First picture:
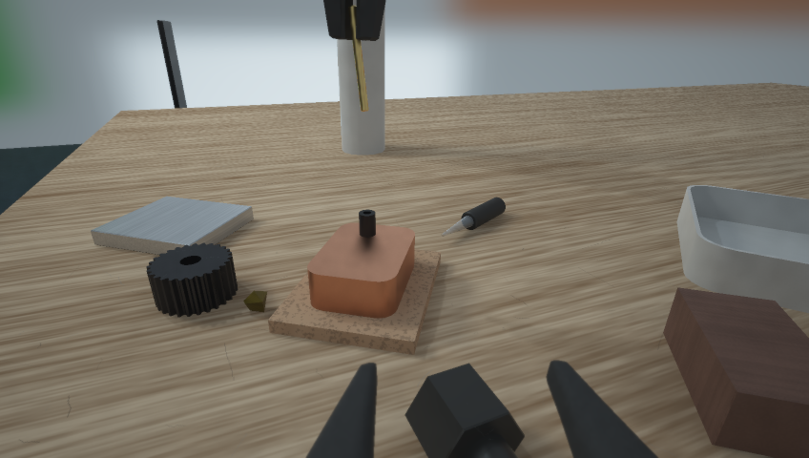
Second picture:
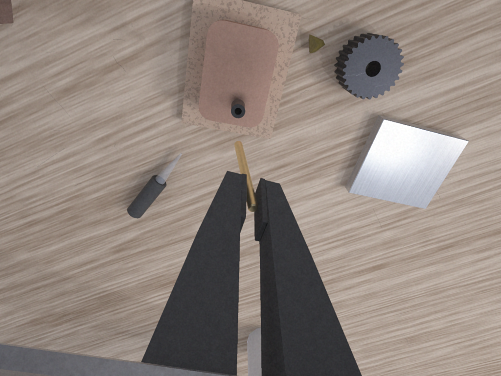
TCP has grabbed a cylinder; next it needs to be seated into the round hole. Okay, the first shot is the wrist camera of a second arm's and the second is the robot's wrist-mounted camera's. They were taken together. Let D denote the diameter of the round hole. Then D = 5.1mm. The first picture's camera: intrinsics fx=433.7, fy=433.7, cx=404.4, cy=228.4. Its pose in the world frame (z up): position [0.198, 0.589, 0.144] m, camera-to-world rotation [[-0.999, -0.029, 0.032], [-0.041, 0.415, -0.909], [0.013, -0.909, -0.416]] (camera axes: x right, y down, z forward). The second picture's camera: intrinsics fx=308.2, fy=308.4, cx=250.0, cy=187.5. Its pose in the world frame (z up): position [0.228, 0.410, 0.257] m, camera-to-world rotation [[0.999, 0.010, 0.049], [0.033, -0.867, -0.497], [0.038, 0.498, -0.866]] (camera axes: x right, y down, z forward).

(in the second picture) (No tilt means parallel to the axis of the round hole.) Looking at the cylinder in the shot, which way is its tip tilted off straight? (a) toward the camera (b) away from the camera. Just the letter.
a

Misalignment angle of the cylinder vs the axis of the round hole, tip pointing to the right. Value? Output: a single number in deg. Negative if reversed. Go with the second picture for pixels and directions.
-6

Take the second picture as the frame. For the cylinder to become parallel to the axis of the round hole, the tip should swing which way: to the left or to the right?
right

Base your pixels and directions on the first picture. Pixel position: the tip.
[365, 111]

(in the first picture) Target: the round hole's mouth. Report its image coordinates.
[367, 212]

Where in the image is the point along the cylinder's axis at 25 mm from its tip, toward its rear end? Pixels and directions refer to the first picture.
[359, 62]

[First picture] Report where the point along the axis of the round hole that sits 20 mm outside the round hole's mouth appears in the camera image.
[366, 180]

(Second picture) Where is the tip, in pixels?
[238, 143]

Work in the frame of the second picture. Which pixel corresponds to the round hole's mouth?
[238, 111]

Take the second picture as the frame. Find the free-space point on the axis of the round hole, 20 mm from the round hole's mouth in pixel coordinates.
[238, 120]

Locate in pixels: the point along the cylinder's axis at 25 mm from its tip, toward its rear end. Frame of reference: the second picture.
[244, 170]

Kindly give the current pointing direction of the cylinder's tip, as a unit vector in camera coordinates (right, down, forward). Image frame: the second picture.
[-0.15, -0.61, 0.78]

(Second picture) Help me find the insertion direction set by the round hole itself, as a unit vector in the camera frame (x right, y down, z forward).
[-0.04, -0.50, 0.87]

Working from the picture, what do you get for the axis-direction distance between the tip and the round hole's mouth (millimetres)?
59.3

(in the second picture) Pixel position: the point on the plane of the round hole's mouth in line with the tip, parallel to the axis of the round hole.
[237, 112]

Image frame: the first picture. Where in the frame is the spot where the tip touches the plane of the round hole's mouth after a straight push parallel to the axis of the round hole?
[367, 212]
